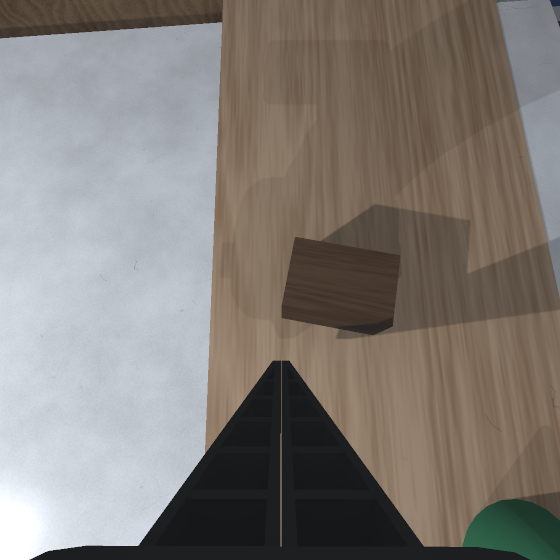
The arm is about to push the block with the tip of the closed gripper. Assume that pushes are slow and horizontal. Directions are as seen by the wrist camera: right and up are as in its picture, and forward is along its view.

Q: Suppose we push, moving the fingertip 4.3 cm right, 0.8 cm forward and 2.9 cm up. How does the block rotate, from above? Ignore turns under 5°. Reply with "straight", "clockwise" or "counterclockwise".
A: counterclockwise
